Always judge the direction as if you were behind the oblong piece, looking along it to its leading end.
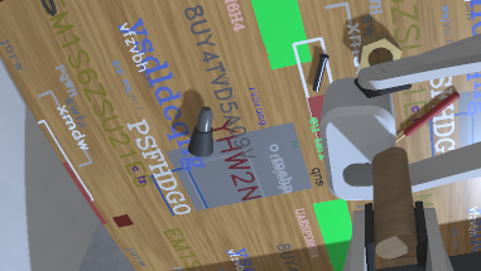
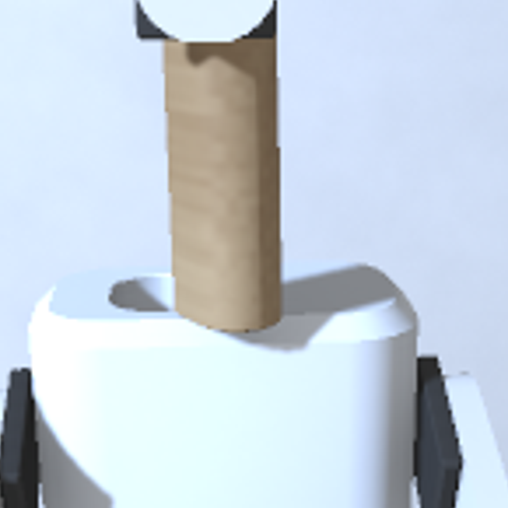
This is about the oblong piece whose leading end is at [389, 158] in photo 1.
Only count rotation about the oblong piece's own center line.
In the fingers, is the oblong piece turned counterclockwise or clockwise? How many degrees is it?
28° counterclockwise
